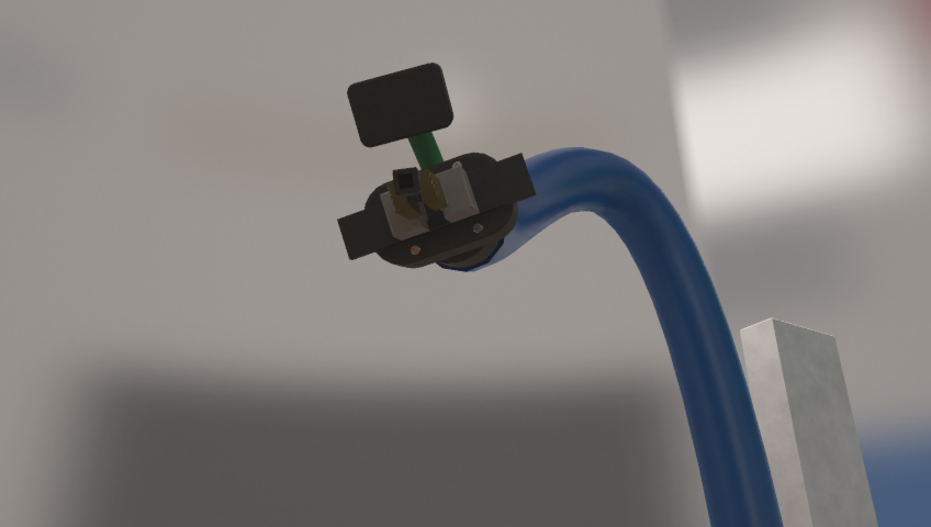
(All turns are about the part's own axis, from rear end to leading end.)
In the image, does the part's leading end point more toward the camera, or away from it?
toward
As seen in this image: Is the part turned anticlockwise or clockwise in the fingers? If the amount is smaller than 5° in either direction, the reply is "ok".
clockwise
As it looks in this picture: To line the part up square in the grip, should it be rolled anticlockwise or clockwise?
anticlockwise
